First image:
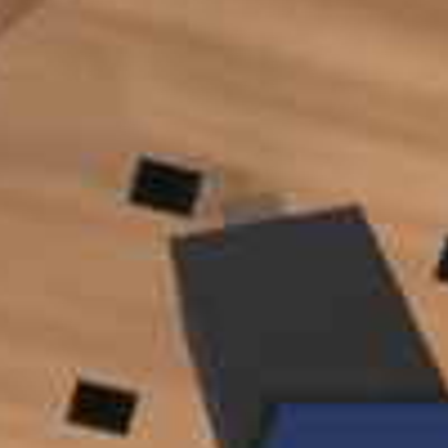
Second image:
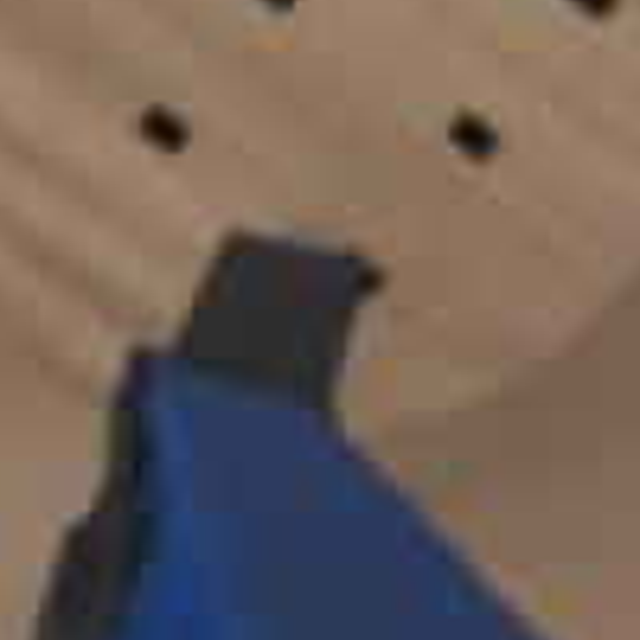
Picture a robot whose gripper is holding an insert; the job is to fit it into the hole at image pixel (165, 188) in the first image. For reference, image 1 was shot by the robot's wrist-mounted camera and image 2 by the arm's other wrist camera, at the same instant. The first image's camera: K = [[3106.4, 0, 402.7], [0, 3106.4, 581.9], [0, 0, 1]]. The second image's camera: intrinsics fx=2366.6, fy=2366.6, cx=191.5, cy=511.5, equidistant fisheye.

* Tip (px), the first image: (250, 216)
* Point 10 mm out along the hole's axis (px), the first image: (174, 237)
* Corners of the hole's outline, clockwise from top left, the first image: (140, 156), (204, 173), (190, 219), (127, 203)
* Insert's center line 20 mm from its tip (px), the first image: (289, 317)
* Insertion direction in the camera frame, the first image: [-0.13, -0.44, 0.89]
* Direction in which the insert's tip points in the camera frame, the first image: [-0.17, -0.43, 0.89]
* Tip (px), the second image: (306, 241)
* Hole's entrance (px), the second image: (359, 274)
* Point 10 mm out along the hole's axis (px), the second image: (352, 311)
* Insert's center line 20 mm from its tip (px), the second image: (277, 315)
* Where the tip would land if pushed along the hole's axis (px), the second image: (307, 236)
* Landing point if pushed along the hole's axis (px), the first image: (248, 208)
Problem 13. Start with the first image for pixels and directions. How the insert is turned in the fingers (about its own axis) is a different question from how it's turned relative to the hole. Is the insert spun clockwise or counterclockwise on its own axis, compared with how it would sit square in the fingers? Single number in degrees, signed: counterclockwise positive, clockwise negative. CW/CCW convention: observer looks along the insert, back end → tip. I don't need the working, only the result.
7
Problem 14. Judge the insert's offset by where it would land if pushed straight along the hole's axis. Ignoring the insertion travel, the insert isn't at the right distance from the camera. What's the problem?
It's too far from the camera.
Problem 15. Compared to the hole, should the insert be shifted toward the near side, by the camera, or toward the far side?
Toward the near side, 2.8 mm.
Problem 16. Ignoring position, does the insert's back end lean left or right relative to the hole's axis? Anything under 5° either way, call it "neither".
neither
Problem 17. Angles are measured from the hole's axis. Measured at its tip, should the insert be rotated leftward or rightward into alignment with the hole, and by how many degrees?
Rightward, 2°
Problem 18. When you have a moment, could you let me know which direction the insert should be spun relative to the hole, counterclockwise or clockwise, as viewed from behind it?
Clockwise
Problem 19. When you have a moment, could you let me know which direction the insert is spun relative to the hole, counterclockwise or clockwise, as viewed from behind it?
Counterclockwise
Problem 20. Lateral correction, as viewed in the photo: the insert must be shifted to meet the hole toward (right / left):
Left
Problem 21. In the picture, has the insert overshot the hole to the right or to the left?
It has overshot to the right.
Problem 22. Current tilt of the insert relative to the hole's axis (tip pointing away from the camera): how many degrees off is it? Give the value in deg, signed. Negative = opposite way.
0
